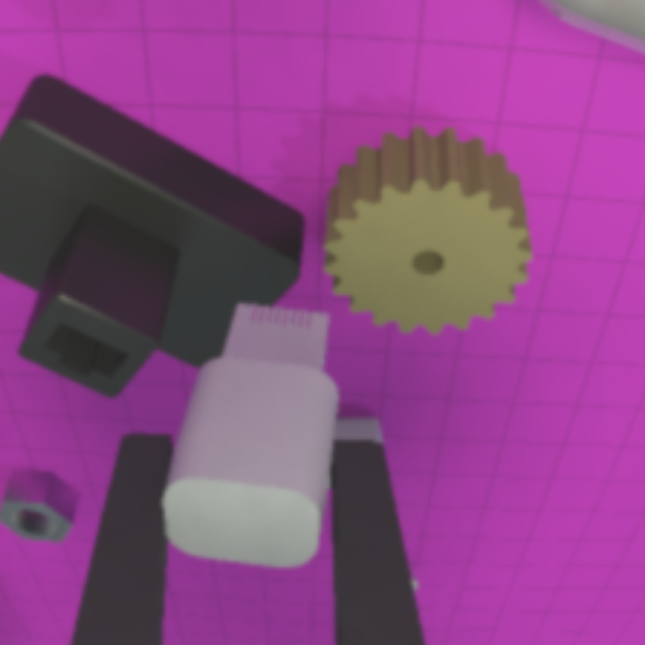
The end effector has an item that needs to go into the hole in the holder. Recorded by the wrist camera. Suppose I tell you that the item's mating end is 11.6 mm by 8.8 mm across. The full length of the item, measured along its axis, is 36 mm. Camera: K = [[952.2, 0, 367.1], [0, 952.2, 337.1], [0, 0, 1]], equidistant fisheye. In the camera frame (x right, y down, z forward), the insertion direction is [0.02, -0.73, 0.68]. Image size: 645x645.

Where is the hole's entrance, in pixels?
(85, 351)

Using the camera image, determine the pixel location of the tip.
(282, 329)

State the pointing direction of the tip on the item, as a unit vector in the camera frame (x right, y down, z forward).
[0.04, -0.55, 0.83]

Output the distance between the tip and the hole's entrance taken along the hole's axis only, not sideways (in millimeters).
13.2 mm

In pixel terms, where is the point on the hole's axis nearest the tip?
(67, 416)

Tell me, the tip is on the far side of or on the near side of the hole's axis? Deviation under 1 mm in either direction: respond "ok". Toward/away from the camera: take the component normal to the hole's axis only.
near side

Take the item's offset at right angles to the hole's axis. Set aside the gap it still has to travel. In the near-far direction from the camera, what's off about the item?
It's too near the camera.

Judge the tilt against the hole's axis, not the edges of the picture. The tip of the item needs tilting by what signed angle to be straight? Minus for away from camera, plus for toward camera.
+13°

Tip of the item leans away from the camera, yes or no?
Yes

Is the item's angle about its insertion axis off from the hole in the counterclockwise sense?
Yes.

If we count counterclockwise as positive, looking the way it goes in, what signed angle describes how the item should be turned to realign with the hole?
-31°

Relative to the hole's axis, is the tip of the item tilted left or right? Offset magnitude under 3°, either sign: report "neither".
right
